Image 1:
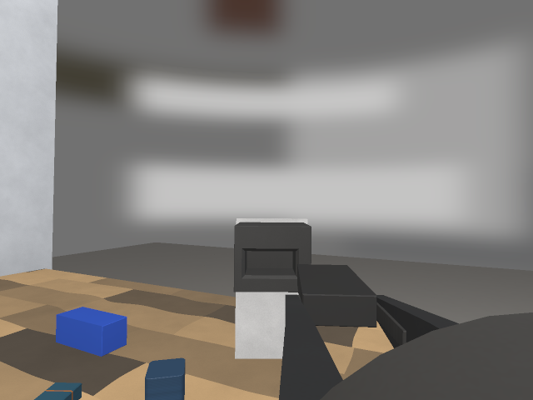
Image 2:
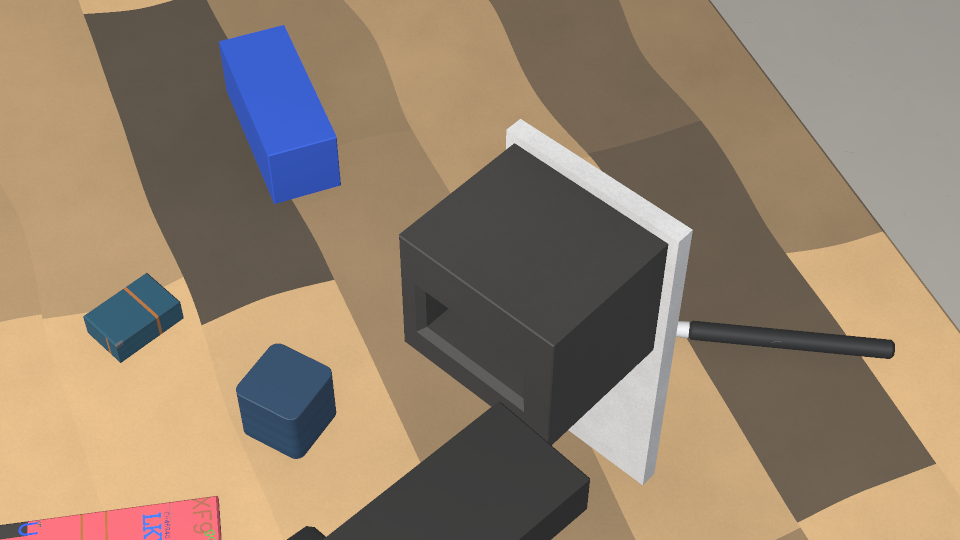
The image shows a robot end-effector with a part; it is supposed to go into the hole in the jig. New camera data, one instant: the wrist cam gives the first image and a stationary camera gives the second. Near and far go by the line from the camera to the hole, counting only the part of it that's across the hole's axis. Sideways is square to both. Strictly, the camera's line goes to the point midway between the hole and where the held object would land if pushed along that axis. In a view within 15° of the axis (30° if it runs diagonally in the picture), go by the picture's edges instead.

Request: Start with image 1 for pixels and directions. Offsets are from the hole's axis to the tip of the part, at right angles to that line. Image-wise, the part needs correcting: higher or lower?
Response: Higher
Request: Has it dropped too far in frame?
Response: Yes
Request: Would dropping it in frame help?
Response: No
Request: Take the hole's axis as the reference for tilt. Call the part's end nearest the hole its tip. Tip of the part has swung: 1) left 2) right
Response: 2
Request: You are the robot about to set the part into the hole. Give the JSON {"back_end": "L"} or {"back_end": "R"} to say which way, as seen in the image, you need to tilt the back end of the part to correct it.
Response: {"back_end": "R"}
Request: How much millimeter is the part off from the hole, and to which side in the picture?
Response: 33.5 mm to the right
